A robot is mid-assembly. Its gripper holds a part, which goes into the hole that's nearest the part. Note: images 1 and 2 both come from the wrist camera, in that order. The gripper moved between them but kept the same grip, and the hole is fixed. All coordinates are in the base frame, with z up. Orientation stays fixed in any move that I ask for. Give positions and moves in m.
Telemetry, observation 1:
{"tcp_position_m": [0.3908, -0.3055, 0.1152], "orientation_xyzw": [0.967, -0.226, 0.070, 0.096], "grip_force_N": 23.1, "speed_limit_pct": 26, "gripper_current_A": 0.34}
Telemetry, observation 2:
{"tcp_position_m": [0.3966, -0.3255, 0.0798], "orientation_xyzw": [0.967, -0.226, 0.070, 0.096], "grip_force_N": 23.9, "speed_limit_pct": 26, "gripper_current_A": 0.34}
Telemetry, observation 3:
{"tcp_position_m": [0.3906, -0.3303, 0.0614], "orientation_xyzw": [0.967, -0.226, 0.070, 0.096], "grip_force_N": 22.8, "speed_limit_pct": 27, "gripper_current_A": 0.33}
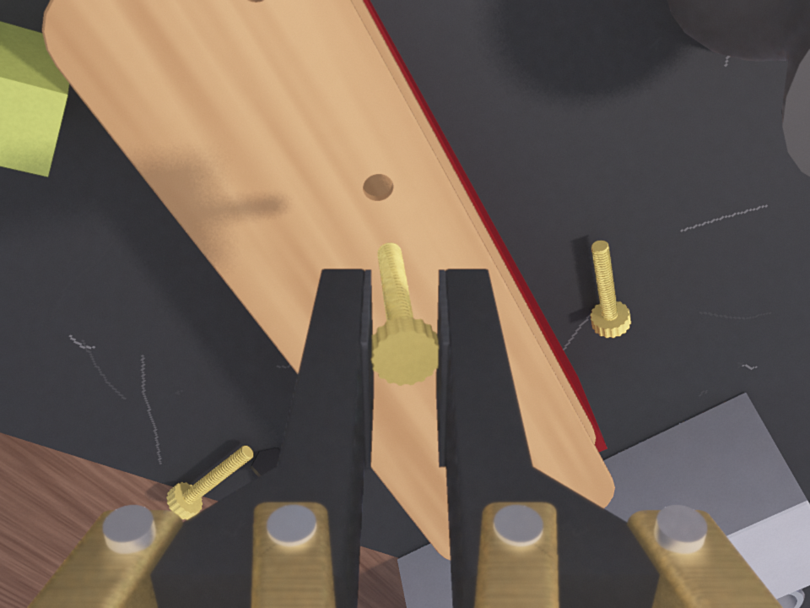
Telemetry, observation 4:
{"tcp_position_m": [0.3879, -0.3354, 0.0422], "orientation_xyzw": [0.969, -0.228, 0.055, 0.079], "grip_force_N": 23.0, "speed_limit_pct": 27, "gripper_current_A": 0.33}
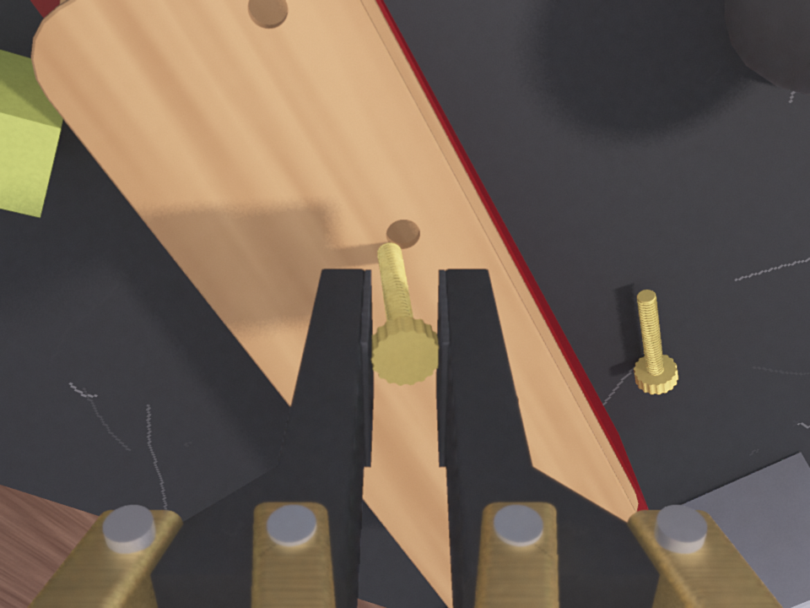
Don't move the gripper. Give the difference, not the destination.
[0.0000, 0.0000, 0.0000]
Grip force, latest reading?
23.0 N
